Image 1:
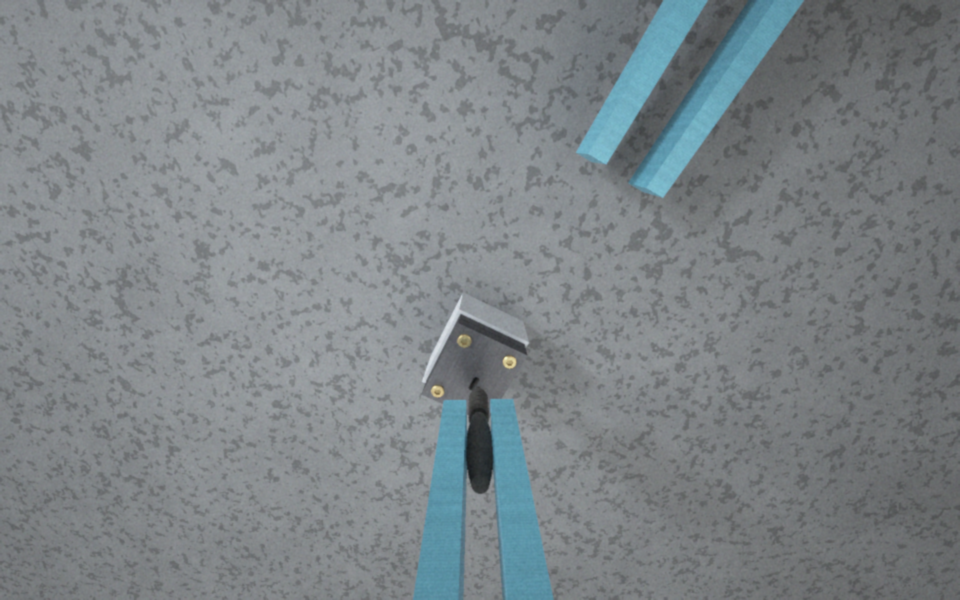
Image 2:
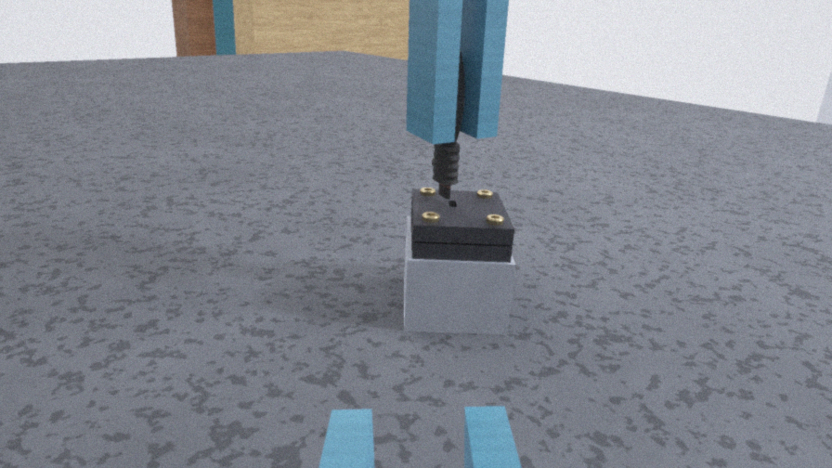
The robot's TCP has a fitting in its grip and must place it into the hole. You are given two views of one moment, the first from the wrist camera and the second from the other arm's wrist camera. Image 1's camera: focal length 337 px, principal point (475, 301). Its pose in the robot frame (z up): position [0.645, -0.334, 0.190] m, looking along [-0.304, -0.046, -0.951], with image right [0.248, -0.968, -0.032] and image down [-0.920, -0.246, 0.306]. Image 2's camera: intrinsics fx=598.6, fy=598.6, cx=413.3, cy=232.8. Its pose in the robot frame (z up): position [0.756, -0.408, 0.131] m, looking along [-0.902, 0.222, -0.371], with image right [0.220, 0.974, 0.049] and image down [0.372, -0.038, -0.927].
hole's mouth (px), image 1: (474, 383)
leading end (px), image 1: (478, 392)
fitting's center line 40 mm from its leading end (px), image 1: (479, 462)
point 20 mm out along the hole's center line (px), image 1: (471, 413)
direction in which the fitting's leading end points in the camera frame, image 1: [-0.01, -0.28, 0.96]
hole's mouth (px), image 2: (452, 203)
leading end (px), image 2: (444, 196)
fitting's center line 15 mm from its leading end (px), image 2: (446, 154)
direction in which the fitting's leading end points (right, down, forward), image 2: [-0.03, 0.91, 0.41]
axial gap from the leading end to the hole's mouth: 2.1 mm
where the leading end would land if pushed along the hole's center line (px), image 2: (443, 201)
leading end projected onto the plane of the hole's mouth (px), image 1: (478, 389)
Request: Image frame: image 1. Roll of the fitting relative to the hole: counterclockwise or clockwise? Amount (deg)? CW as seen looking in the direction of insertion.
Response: counterclockwise, 28°
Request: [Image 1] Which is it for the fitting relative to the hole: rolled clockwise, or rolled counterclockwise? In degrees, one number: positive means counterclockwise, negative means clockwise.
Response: 28
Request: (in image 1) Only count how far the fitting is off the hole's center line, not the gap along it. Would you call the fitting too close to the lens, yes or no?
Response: No
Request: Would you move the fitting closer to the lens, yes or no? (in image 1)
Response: Yes
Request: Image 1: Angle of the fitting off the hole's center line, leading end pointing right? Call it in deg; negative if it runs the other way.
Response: -2
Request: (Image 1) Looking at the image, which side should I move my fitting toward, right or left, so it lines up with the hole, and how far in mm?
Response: Left, 2.0 mm
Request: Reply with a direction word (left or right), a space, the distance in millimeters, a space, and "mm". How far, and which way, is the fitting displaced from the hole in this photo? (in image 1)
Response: right 2.0 mm
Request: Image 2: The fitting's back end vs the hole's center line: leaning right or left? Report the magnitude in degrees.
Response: left, 1°
